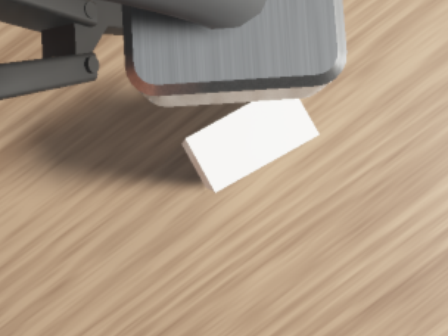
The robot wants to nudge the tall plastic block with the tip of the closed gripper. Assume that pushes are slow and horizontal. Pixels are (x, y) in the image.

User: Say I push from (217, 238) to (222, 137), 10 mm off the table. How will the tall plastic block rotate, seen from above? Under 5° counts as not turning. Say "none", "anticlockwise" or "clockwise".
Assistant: clockwise
